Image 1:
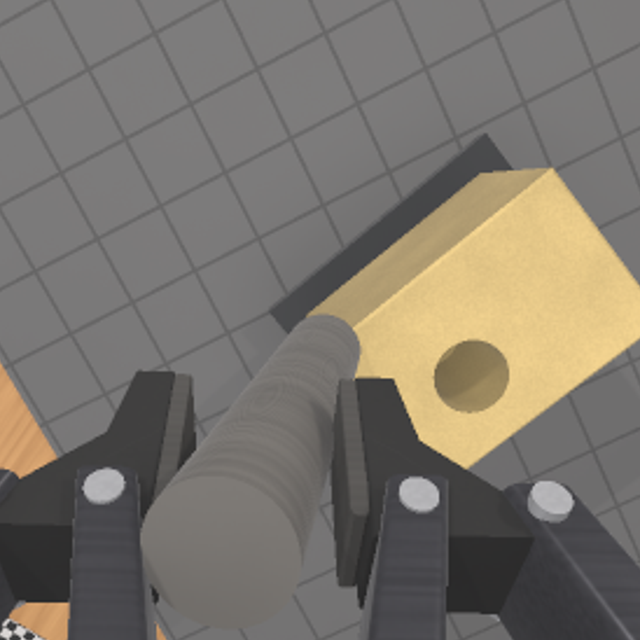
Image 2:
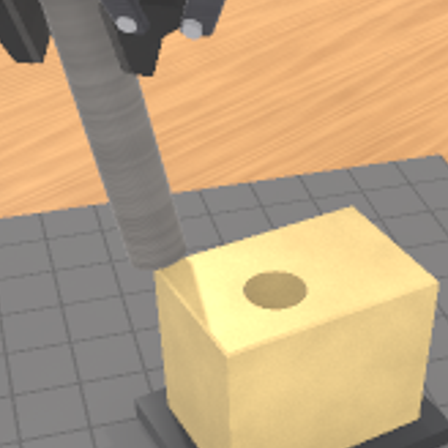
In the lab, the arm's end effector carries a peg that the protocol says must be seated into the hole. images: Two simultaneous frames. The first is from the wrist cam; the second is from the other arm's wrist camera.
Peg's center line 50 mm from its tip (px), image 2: [105, 86]
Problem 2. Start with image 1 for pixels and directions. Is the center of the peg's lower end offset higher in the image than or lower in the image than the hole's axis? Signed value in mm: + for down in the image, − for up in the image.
-7.2
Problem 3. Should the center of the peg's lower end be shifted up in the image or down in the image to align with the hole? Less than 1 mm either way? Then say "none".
Down
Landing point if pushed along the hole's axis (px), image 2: [159, 261]
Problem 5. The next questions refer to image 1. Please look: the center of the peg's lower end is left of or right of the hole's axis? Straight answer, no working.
Left
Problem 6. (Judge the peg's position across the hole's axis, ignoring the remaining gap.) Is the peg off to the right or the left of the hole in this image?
The left
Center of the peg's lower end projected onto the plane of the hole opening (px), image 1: [322, 347]
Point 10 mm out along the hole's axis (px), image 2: [275, 260]
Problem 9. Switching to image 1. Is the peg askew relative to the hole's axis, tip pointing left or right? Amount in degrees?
Right, 11.0 degrees
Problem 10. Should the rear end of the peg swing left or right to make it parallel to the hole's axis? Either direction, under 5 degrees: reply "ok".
Right
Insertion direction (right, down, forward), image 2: [-0.02, 0.69, 0.72]
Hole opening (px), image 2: [275, 289]
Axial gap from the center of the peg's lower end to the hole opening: 2.7 mm
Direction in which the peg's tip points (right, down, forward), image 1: [0.19, -0.19, 0.96]
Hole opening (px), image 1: [471, 376]
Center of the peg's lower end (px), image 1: [323, 350]
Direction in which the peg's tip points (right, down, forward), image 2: [0.17, 0.70, 0.69]
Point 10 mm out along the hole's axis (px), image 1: [484, 388]
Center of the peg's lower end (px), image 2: [158, 253]
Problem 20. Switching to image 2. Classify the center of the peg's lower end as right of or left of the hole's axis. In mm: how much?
Left, 32.9 mm
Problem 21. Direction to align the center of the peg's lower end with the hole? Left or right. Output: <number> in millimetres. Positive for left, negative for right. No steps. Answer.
-32.9
